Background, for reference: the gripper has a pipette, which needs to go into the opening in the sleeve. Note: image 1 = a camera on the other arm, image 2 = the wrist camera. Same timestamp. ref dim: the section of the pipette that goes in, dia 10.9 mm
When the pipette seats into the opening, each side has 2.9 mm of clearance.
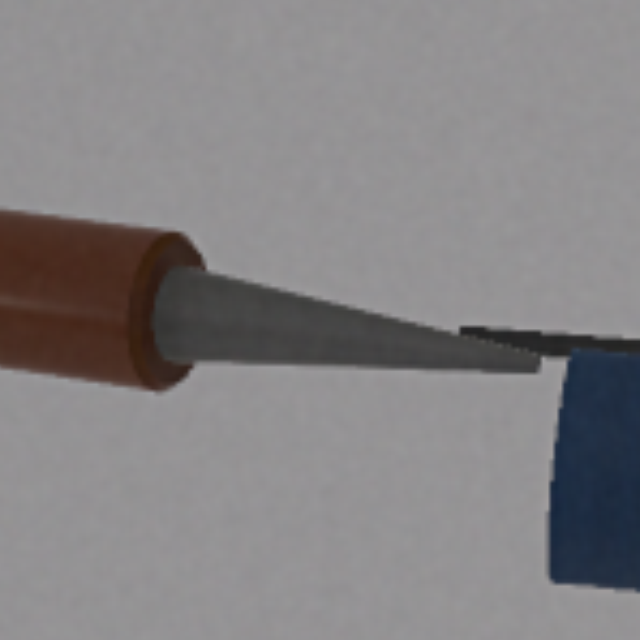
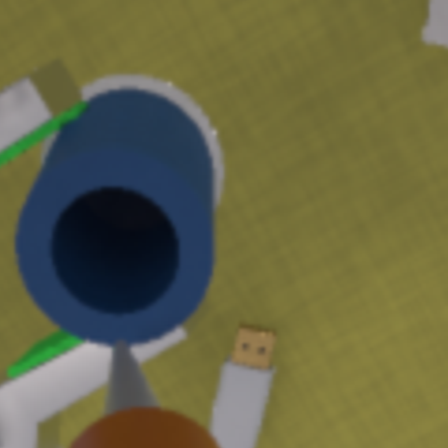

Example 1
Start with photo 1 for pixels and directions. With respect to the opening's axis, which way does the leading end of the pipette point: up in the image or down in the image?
down
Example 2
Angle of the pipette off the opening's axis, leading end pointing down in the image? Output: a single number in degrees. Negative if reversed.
3
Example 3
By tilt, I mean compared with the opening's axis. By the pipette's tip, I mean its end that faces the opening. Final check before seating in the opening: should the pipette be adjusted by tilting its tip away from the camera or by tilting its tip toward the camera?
It should be adjusted by tilting its tip 6° away from the camera.
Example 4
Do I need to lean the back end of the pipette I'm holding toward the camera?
Yes.
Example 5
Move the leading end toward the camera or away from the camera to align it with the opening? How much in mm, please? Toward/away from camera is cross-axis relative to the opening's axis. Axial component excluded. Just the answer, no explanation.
5.3 mm away
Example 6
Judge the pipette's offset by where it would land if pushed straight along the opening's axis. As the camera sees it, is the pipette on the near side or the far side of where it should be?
the near side
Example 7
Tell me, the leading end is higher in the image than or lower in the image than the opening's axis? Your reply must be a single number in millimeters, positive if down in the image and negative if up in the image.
-10.6
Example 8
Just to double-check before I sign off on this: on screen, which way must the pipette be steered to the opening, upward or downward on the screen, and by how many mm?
Downward, 10.6 mm
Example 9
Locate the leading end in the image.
[538, 364]
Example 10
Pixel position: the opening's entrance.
[563, 465]
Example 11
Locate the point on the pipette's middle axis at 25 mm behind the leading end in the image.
[317, 333]
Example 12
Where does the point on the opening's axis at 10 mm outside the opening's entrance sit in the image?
[473, 456]
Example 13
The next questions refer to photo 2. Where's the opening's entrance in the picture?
[115, 252]
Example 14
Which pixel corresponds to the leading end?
[121, 348]
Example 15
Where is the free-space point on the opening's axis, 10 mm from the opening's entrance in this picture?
[110, 275]
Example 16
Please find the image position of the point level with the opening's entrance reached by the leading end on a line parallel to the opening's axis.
[122, 339]
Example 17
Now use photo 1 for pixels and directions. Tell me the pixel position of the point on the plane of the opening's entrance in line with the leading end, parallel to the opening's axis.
[568, 367]
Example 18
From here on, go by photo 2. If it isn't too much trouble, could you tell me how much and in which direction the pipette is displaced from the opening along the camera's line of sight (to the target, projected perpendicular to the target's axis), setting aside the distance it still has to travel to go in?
11.5 mm away from the camera
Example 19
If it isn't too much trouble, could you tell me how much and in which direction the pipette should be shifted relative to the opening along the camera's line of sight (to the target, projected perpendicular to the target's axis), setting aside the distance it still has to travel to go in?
11.5 mm toward the camera
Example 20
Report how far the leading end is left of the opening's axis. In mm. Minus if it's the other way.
-3.0
